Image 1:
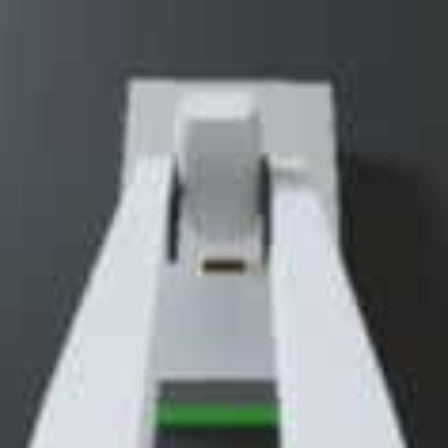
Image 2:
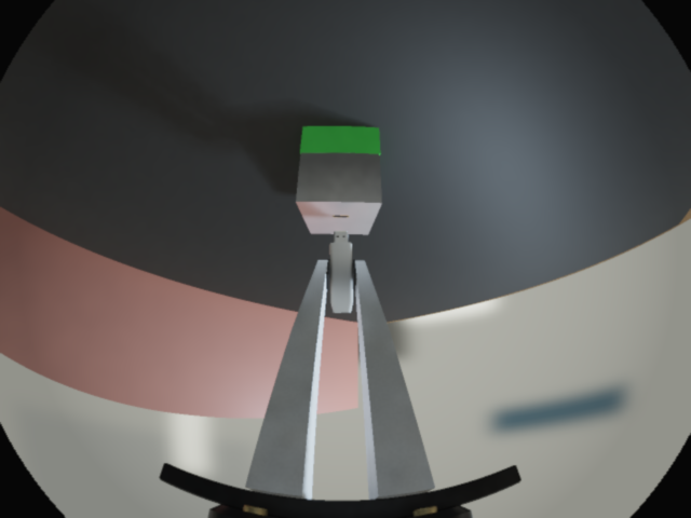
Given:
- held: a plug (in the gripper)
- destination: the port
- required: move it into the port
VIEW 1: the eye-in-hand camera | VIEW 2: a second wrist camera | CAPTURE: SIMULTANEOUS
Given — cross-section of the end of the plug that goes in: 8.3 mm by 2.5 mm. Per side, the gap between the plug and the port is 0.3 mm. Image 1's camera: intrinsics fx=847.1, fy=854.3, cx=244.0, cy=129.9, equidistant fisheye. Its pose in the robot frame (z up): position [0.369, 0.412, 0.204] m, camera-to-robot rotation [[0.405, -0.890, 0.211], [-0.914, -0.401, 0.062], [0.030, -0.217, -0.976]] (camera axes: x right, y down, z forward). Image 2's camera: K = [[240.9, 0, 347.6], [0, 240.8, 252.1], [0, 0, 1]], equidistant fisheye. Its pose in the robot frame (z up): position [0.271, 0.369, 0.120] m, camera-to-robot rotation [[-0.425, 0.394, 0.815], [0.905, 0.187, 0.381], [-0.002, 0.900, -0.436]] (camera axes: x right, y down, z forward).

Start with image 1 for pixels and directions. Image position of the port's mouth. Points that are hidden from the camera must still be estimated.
(223, 266)
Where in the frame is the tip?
(223, 241)
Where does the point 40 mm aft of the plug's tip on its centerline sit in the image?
(217, 130)
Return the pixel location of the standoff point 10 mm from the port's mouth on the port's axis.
(224, 248)
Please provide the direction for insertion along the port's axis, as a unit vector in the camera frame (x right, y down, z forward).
[-0.03, 0.47, 0.88]
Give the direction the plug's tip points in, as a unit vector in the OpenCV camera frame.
[0.00, 0.51, 0.86]
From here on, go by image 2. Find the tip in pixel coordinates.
(340, 231)
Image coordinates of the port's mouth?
(340, 216)
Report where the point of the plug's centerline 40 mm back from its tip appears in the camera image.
(341, 300)
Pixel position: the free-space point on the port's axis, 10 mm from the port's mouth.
(340, 232)
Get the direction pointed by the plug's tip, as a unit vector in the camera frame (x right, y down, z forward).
[-0.02, -0.99, 0.13]
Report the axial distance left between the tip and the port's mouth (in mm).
9 mm
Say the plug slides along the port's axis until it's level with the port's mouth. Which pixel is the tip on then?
(341, 217)
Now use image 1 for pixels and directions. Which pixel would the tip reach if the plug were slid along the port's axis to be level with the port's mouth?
(223, 257)
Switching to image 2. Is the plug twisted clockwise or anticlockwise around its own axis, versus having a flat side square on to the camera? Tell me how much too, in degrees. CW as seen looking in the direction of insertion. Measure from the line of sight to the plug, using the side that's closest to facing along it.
Hard to tell from this view: somewhere between 5° clockwise and 31° anticlockwise. I'd look again from closer, or from another side.
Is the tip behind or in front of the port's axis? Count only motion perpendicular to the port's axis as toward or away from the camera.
Behind
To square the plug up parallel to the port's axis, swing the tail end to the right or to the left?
Left
